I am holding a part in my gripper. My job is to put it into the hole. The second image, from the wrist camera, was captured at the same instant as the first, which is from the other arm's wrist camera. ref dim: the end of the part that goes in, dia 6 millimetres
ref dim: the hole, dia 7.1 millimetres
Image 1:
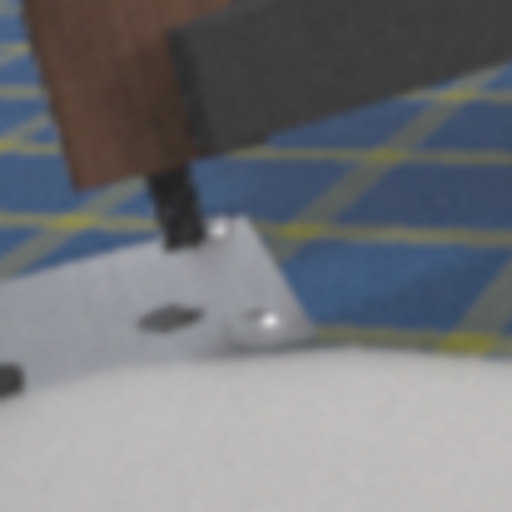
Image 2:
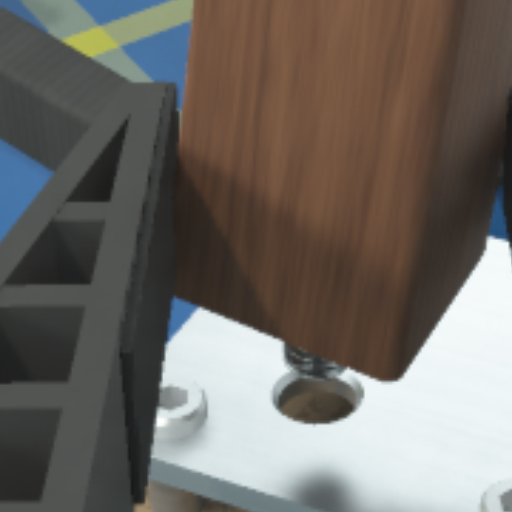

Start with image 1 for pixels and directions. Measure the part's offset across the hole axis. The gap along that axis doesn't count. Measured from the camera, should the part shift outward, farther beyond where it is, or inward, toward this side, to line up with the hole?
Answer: Inward
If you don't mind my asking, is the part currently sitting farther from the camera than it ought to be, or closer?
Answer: farther
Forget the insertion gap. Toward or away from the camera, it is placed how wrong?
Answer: Too far away from the camera
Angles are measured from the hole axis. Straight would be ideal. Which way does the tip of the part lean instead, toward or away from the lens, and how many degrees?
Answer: Toward the lens, 9°
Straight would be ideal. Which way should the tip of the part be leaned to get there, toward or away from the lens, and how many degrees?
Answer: Away from the lens, 9°
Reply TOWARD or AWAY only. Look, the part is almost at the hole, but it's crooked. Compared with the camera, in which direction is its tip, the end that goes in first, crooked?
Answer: TOWARD
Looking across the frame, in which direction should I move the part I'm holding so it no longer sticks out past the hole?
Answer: To the left.
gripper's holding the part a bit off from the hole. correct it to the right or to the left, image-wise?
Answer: to the left
